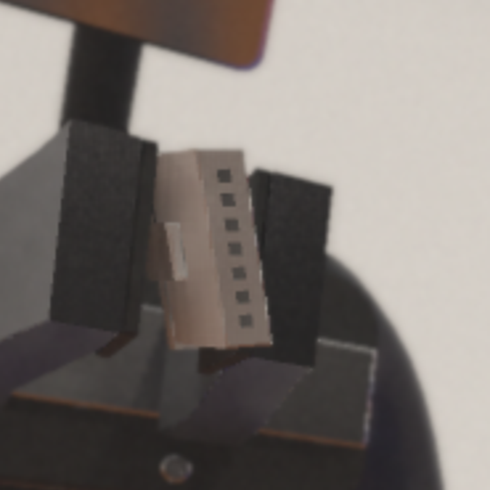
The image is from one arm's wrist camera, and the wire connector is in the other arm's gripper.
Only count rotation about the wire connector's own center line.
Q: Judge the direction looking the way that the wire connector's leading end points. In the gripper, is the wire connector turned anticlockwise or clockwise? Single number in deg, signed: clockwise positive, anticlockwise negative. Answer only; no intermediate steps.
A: 16
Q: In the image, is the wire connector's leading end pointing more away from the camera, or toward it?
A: Toward
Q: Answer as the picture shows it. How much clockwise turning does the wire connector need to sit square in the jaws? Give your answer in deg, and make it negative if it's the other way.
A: 16
